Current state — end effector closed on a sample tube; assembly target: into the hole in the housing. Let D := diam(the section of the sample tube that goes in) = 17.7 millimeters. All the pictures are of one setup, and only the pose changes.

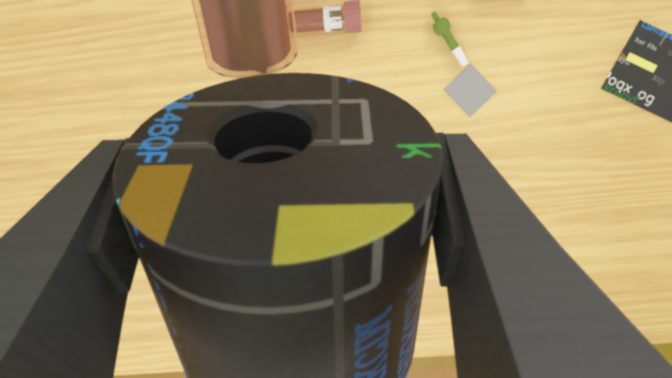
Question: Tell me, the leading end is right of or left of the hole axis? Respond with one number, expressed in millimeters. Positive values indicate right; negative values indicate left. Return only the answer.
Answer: 0.0

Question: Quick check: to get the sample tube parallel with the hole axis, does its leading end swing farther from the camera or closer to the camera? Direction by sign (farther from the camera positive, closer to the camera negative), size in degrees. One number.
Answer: 2.9

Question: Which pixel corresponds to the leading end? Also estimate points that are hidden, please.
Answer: (253, 60)

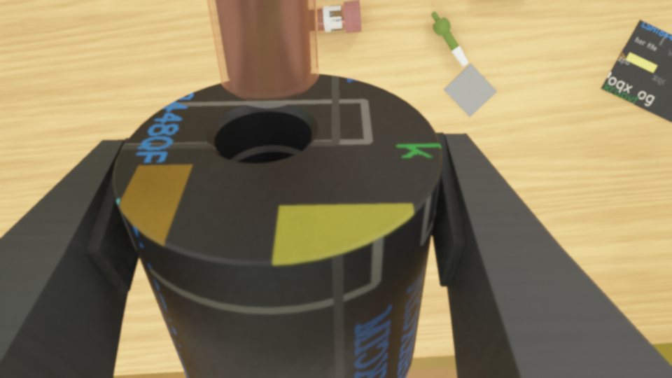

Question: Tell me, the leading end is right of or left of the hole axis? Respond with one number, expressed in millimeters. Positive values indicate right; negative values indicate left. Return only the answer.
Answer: 2.6

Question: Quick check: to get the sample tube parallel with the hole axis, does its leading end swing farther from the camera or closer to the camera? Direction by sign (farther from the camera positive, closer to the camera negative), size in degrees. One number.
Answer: 0.5

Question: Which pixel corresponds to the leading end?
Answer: (270, 79)

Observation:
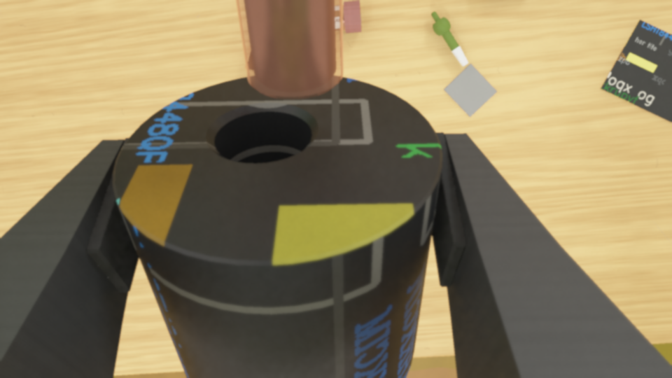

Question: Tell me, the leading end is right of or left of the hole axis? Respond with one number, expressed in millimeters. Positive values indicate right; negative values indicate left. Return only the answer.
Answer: 7.4

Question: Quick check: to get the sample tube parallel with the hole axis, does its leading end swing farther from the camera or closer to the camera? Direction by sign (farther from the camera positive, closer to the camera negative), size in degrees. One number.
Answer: 0.0

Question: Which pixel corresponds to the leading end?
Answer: (296, 78)

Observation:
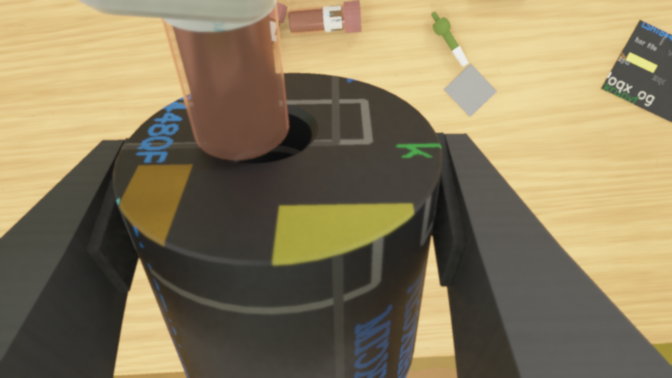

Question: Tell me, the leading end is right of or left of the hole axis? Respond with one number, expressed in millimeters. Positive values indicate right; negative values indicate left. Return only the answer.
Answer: -3.8

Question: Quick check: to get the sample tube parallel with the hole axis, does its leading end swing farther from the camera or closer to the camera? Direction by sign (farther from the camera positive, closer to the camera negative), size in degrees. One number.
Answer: -6.7

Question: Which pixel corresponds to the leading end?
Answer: (242, 131)

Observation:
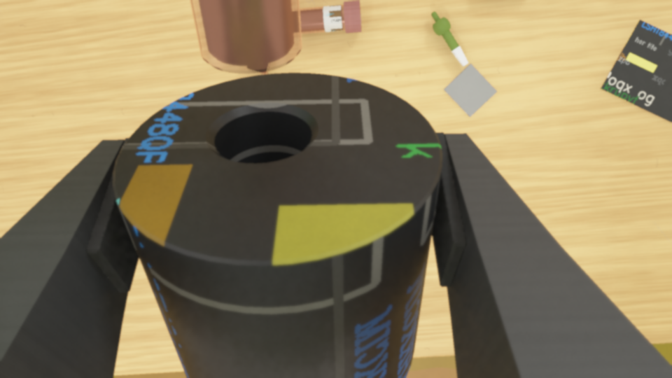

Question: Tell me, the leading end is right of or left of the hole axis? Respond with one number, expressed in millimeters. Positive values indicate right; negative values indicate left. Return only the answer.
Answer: 0.0

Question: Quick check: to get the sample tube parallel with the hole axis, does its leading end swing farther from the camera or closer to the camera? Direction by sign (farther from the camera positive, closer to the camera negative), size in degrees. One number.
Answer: 0.0

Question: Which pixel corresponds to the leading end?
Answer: (252, 53)

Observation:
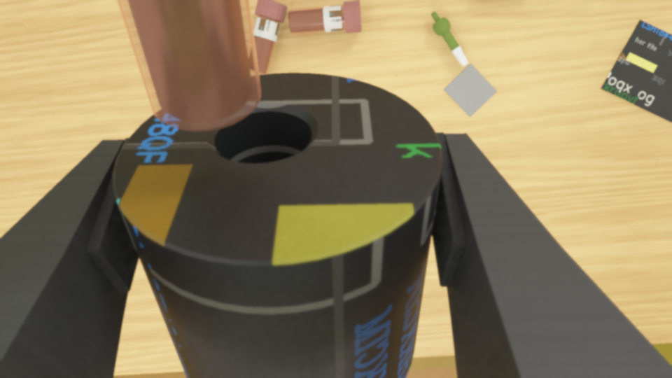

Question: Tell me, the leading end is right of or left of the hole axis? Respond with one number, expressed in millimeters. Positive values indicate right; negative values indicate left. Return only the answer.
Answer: -8.7

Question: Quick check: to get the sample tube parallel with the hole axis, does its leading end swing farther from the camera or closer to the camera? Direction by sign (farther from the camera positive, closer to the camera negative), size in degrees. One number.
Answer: -4.5

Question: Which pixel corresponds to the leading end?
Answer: (208, 102)

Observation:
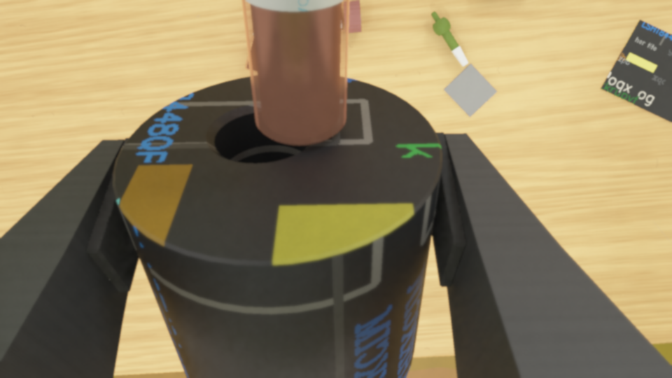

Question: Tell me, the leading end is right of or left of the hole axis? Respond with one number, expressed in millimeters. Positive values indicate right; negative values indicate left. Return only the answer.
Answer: 7.7

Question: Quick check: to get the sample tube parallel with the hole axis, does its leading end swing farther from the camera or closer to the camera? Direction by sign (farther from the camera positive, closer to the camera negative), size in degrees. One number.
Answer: -2.4

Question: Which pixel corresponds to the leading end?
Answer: (301, 121)

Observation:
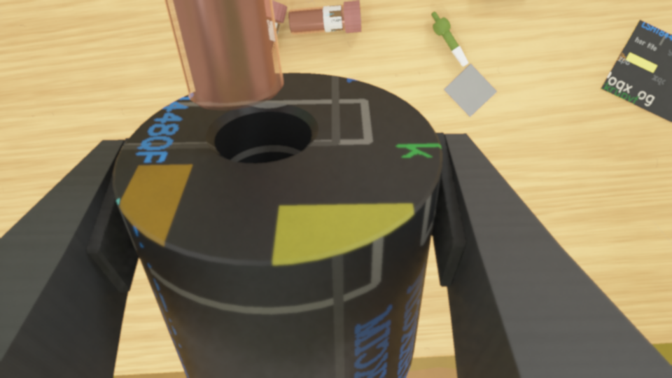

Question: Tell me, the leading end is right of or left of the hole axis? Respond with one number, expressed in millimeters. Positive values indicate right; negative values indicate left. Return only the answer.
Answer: -3.7

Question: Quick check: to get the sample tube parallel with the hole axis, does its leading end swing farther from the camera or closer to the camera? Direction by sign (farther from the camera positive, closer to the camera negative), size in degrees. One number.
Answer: 6.8

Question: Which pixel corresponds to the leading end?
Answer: (237, 92)
